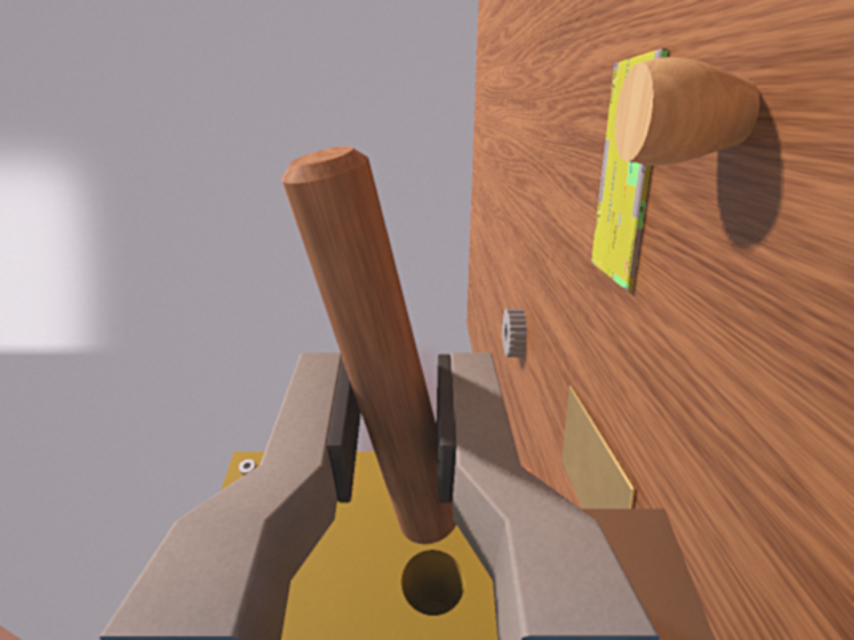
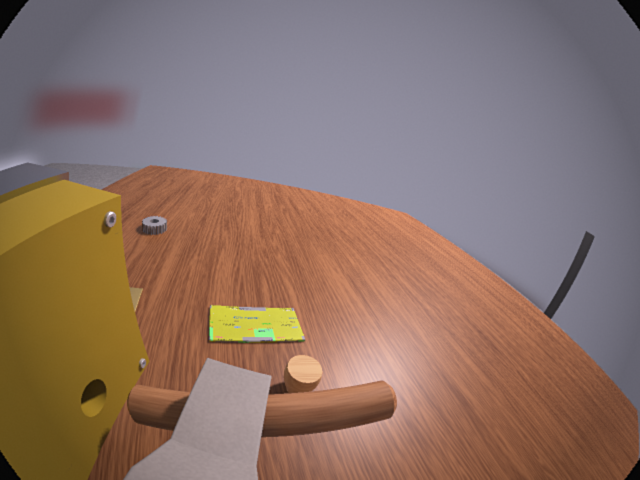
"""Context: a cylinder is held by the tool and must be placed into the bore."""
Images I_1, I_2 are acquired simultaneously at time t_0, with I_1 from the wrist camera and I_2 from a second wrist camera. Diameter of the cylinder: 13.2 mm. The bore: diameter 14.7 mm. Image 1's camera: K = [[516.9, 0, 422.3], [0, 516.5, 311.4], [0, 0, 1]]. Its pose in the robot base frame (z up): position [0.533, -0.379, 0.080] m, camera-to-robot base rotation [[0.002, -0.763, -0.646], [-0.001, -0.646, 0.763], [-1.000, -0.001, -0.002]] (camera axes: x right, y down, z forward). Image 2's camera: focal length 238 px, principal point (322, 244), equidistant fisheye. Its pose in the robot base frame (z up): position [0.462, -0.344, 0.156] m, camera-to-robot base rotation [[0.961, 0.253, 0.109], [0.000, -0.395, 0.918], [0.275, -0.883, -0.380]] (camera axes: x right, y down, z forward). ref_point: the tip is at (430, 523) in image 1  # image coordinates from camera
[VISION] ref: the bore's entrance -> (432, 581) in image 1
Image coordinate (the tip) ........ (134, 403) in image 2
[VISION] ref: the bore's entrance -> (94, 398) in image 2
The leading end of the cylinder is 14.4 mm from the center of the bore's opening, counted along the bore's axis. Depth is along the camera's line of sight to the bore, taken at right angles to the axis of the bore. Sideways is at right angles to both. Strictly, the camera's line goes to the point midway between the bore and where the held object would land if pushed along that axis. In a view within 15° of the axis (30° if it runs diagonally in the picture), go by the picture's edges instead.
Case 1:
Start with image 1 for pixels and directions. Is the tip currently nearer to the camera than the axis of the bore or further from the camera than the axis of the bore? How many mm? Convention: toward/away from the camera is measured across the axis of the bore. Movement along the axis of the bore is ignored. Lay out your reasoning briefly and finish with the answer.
Image 1: tip at (430, 523), bore at (432, 581)
Image 2: tip at (134, 403), bore at (94, 398)
Let g be the gap along the axis, d the offset away from image 1's camera, and s the offset to the right in image 1
s ≈ -0.9 mm
In image 1 it looks 11.3 mm out along the axis: 0.38 g + 0.93 d + 0.01 s = 11.3
In image 2 it looks 12.4 mm out along the axis: 0.83 g + 0.14 d + 0.54 s = 12.4
Solving: g = 14.5 mm, d = 6.2 mm
Answer: further, 6.2 mm
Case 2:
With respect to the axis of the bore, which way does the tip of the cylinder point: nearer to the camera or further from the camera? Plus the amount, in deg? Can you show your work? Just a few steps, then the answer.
Tip at (430, 523)
50 mm back along its center line: (374, 335)
If it were straight, that would be at (434, 366)
The difference has a component of 38.1 px further from the camera
At about 4.22 px/mm, that's 38.1 / 4.22 = 9.0 mm
Its tail end leans asin(9.0 / 50) = 10° that way, so its tip points nearer to the camera
Answer: nearer, 10°
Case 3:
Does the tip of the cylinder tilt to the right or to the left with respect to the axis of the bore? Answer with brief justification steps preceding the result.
Tip at (430, 523)
50 mm back along its center line: (374, 335)
If it were straight, that would be at (434, 366)
The difference has a component of 63.9 px to the left
At about 5.98 px/mm, that's 63.9 / 5.98 = 10.7 mm
Its tail end leans asin(10.7 / 50) = 12° that way, so its tip points to the right
Answer: right
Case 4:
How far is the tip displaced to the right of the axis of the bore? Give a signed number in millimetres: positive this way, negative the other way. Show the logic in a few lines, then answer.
Tip at (430, 523), bore at (432, 581)
Gap along the axis ≈ 14.4 mm
Pushed straight in, it lands at (430, 553)
Its miss has a component of 3.7 px to the left
Scale that way ≈ 4.27 px/mm
Offset = 3.7 / 4.27 = 0.9 mm
Answer: -0.9
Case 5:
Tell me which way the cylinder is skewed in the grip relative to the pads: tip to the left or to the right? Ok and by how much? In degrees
right, 12°
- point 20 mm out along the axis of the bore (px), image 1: (434, 539)
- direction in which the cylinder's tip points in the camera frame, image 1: [0.20, 0.86, 0.48]
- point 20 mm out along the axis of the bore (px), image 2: (142, 427)
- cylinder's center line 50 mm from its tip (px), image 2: (289, 414)
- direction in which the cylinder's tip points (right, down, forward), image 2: [-0.98, 0.01, -0.20]
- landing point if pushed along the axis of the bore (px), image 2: (102, 384)
